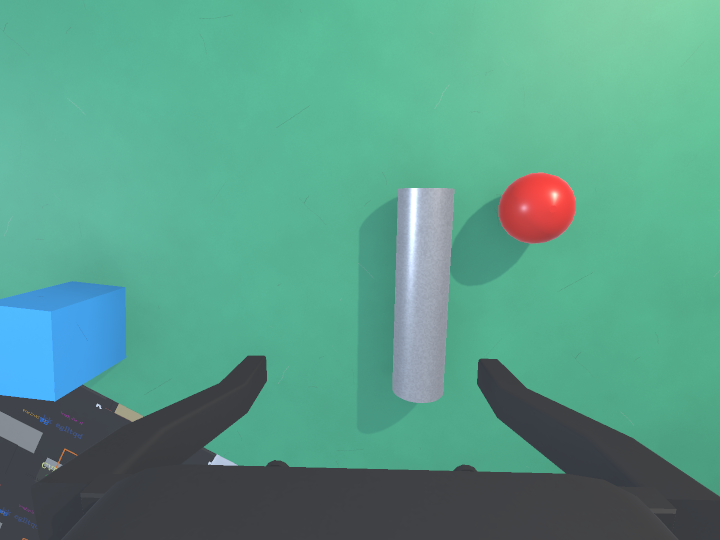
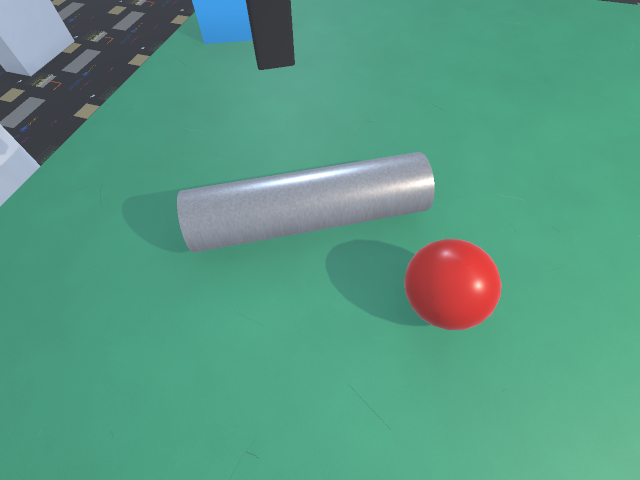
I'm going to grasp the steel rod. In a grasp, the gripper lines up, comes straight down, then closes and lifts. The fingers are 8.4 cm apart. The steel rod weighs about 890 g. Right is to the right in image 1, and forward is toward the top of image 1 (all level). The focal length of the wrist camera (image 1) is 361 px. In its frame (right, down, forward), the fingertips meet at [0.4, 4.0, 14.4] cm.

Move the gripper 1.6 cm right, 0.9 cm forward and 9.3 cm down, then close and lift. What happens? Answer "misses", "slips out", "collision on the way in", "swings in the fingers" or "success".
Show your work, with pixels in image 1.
Open fingertips: [332, 293] and [462, 294]
Their height above the table: 1.3 cm
Way in: clear.
The fingers overlap it by 2.0 cm from their tips.
Width at the pads: 3.2 cm
Once gripped, the pads press on it head-on.
Weight: about 890 g
Center of mass: [421, 294], 0.1 cm horizontally from the middle of where it's gripped
The pads can hold that.
Answer: success
